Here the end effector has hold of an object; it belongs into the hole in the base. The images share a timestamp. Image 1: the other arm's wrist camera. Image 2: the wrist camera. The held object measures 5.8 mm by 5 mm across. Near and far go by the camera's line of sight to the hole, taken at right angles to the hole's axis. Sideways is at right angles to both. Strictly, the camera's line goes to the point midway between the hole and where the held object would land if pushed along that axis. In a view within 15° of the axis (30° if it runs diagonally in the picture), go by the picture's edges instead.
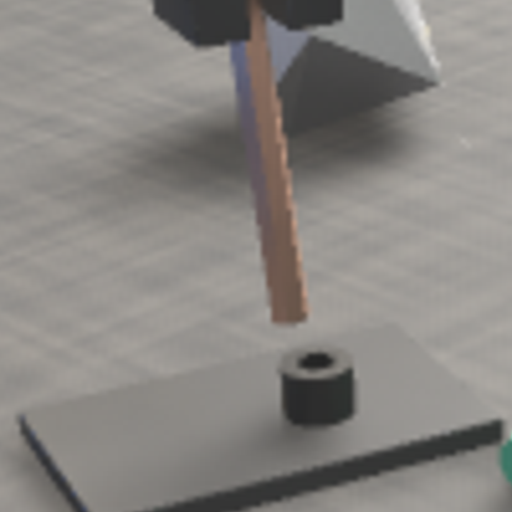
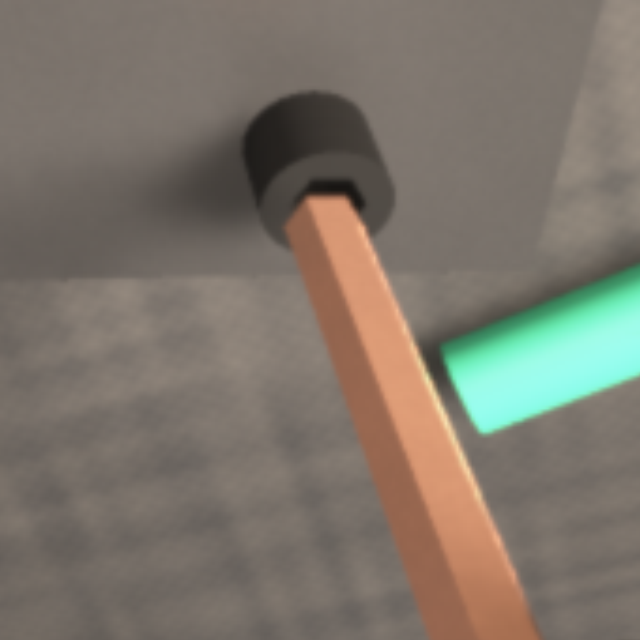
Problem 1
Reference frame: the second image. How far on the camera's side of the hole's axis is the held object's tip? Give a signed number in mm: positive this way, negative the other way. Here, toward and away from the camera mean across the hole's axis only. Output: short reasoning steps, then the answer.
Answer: The second image: leading end at [322, 224], hole at [327, 205]
The first image: leading end at [291, 320], hole at [316, 361]
Let g be the gap along the axis, d the offset away from the second image's camera, and s the offset to the right in the second image
s ≈ -0.9 mm
In the second image it looks 1.2 mm out along the axis: 0.69 g + 0.73 d = 1.2
In the first image it looks 6.2 mm out along the axis: 0.9 g - 0.33 d + 0.3 s = 6.2
Solving: g = 5.8 mm, d = -3.8 mm
Answer: 3.8

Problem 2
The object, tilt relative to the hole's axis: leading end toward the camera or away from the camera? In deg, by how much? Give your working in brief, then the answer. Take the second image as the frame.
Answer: Leading end at [322, 224]
30 mm back along its center line: [439, 519]
If it were straight, that would be at [442, 576]
The difference has a component of 49.8 px toward the camera
At about 11.0 px/mm, that's 49.8 / 11.0 = 4.5 mm
Its rear end leans asin(4.5 / 30) = 9° that way, so its leading end points away from the camera
Answer: away, 9°
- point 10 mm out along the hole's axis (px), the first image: [312, 298]
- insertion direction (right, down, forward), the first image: [0.06, 0.85, 0.52]
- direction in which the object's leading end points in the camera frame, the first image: [0.14, 0.90, 0.41]
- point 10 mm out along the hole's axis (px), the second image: [359, 295]
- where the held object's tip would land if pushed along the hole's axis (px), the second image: [305, 173]
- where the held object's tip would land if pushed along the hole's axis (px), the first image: [294, 356]
